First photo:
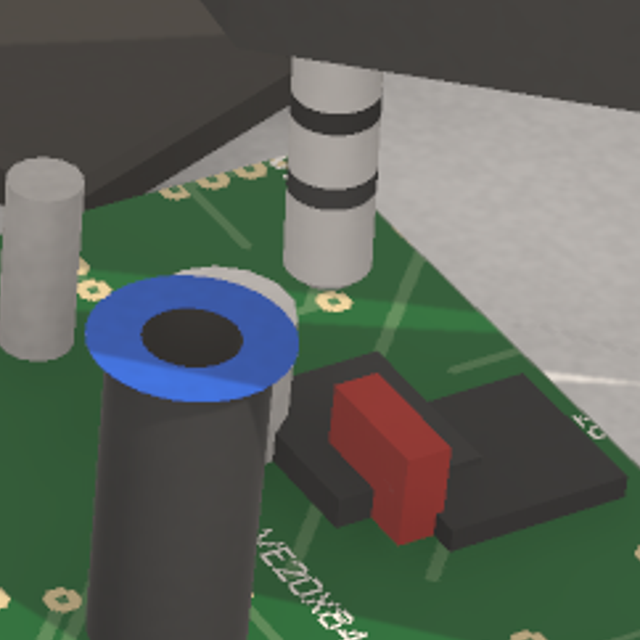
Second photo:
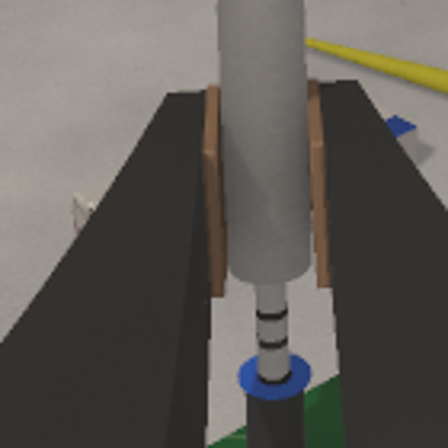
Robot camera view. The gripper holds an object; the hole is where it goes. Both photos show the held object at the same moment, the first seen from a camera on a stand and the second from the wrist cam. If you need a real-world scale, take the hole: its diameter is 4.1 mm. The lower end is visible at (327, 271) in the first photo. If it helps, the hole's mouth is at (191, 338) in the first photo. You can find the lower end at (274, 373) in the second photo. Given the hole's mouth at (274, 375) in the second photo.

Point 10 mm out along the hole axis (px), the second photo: (273, 300)
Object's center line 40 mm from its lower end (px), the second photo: (262, 42)
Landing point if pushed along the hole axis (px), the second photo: (274, 404)
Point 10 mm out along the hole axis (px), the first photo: (210, 130)
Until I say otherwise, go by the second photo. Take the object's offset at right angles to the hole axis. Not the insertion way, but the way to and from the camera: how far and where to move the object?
5.1 mm farther from the camera
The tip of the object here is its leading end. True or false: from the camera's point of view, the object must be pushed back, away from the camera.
True
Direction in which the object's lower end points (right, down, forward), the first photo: [0.02, 0.77, 0.63]
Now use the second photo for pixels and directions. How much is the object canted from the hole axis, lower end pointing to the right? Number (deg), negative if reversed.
1
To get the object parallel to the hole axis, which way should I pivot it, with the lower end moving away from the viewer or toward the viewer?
Away
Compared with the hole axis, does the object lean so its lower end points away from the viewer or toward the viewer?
Toward
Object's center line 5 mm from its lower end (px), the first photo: (332, 167)
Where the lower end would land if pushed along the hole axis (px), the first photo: (318, 354)
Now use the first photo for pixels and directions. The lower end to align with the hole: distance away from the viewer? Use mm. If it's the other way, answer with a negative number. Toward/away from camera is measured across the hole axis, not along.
0.3
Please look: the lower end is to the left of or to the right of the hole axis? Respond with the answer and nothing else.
Right
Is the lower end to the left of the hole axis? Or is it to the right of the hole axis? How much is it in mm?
Right, 5.1 mm
